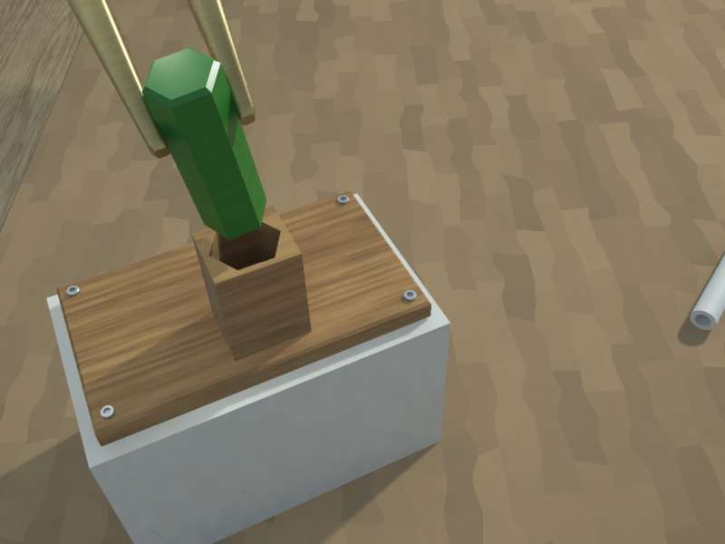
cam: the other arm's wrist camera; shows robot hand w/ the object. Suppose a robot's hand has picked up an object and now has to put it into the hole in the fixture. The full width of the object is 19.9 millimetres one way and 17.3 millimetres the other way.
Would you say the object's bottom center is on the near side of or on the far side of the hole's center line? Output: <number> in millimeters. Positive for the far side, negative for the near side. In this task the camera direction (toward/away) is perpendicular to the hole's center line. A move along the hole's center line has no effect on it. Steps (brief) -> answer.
Bottom at x=236, y=214, hole at x=245, y=243
Gap along the axis ≈ 8.2 mm
Pushed straight in, it lands at x=240, y=234
Its miss has a component of 9.5 px to the far side
Scale that way ≈ 2.25 px/mm
Offset = 9.5 / 2.25 = 4.2 mm
Answer: 4.2
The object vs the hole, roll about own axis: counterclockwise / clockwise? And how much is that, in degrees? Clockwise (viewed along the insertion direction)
Clockwise, 3°
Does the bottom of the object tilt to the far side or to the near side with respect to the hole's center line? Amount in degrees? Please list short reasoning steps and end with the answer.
If it were straight, the object would be seen about 48° from end-on
It's seen about 39° from end-on
Its upper end leans 48 - 39 = 9° to the near side, so its bottom points to the far side
Answer: Far side, 9°
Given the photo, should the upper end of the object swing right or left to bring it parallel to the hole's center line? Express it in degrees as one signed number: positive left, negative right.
-6
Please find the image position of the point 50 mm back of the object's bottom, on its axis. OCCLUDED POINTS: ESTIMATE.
x=188, y=94
